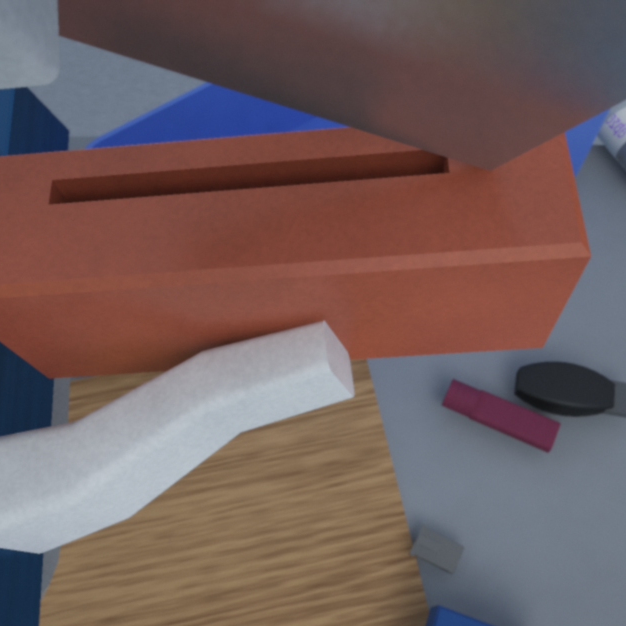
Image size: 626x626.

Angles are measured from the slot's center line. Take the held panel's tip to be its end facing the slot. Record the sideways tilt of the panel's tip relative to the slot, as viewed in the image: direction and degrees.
Left, 15°

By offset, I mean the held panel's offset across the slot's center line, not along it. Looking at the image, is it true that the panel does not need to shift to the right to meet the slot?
Yes

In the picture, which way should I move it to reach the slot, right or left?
left

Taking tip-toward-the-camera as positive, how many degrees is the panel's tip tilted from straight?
-27 degrees

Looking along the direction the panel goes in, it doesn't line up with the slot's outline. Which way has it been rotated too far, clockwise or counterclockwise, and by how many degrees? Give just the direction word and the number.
clockwise 11

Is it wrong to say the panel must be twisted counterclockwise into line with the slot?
No

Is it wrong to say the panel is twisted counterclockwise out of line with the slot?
Yes
